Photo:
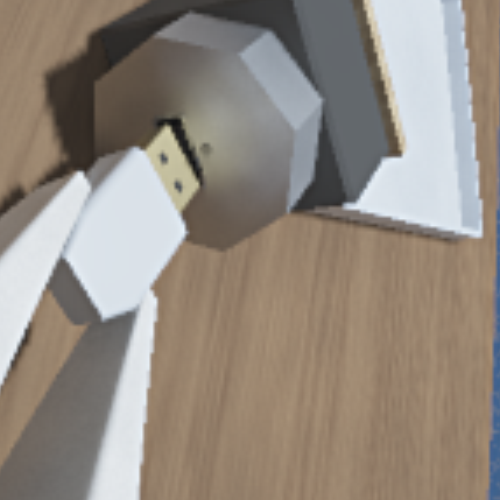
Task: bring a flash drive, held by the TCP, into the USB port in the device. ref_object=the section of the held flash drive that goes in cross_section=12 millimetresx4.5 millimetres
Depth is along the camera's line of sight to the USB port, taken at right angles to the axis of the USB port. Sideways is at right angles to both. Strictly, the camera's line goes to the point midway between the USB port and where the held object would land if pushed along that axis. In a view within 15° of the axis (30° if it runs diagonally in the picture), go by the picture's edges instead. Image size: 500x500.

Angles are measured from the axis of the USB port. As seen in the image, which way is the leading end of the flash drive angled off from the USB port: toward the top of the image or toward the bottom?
top

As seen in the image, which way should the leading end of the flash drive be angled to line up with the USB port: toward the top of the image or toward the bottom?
bottom

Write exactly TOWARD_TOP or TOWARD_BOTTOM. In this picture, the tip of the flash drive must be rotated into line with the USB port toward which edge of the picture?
TOWARD_BOTTOM

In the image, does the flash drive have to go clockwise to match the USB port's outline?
Yes.

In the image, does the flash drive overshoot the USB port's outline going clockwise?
No.

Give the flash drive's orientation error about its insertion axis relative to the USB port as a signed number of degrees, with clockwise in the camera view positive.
-7°
